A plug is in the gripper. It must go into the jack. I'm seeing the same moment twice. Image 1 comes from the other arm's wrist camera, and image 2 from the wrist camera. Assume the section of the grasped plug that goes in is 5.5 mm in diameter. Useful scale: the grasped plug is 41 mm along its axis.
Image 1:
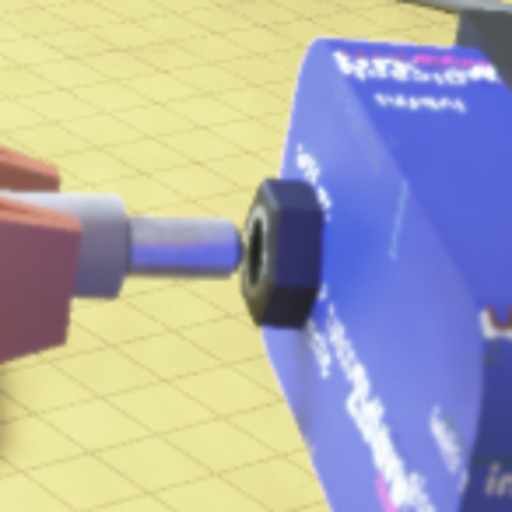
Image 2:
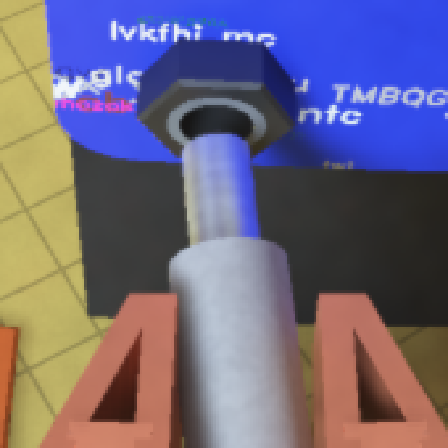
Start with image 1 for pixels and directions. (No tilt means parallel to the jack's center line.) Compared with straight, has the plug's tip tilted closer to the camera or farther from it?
Farther from the camera.
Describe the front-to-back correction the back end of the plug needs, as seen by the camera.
Leaning away from the camera
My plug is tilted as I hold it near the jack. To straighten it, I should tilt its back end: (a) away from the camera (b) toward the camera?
a
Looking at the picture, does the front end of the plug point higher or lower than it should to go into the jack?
higher
